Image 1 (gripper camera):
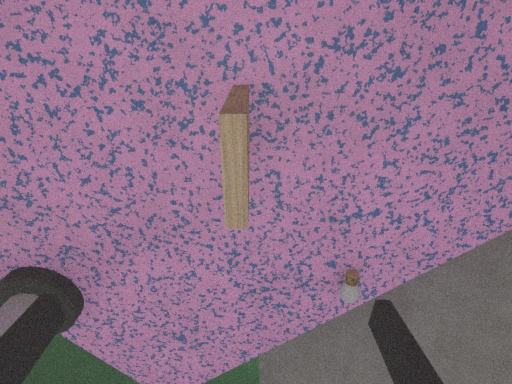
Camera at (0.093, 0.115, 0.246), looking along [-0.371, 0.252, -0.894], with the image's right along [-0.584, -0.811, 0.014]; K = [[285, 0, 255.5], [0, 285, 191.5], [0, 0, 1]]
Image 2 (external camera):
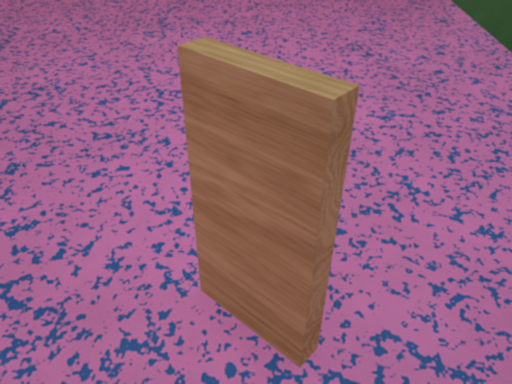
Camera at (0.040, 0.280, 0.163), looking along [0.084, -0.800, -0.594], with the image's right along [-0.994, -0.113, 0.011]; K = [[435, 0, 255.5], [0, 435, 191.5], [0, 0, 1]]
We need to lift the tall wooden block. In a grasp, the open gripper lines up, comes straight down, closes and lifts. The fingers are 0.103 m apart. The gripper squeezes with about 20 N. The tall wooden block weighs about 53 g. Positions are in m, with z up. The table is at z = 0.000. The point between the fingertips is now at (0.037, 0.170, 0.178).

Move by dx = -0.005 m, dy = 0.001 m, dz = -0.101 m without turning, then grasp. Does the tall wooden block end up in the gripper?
Yes.

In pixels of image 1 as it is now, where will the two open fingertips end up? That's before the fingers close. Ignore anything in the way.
(159, 187) and (316, 191)
